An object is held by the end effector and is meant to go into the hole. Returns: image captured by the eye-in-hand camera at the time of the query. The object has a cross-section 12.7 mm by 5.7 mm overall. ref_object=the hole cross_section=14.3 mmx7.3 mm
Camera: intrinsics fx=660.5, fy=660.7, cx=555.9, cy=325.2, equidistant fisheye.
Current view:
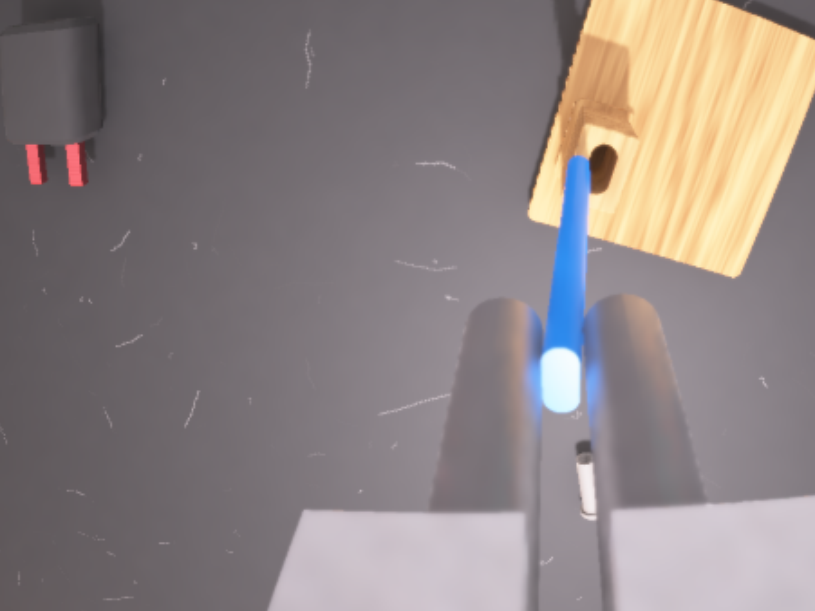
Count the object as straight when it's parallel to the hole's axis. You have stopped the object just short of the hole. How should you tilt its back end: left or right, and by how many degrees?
Right, 4°

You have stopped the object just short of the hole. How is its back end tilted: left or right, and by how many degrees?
Left, 4°

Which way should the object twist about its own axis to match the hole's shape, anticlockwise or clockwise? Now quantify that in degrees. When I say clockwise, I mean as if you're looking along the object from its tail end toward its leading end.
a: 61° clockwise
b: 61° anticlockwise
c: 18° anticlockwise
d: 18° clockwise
d

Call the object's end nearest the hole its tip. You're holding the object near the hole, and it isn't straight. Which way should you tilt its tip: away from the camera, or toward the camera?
away

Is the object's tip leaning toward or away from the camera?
It's leaning toward the camera.

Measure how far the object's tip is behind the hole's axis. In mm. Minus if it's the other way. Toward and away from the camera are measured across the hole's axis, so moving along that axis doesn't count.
1.2

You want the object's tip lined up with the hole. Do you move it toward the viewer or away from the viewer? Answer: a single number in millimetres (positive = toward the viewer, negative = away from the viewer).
1.2

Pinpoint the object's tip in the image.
(578, 178)

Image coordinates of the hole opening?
(600, 169)

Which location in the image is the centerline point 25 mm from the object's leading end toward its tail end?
(575, 218)

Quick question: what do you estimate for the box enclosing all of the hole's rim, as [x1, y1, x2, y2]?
[582, 144, 617, 194]

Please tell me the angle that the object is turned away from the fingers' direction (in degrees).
6

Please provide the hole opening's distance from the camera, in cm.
17.6 cm

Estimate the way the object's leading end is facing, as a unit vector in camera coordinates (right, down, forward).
[0.06, -0.57, 0.82]

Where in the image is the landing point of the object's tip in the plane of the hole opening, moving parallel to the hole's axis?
(578, 177)

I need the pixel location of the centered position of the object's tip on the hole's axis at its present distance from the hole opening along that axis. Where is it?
(600, 170)
